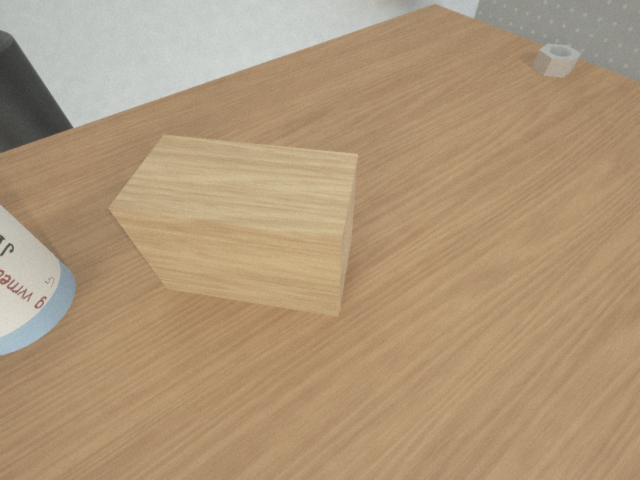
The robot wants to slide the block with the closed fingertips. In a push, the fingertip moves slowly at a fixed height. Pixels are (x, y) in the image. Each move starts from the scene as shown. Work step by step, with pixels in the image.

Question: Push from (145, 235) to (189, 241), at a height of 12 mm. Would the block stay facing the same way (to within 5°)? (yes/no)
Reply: Center of mass: (253, 227)
The line of the push goes through the center of mass.
That leaves almost no lever to turn it.
Answer: yes

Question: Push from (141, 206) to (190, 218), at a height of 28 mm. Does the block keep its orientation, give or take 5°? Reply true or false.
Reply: Center of mass: (253, 227)
Looking along the push, its line passes 1 mm left of the center of mass.
That leaves almost no lever to turn it.
Answer: true
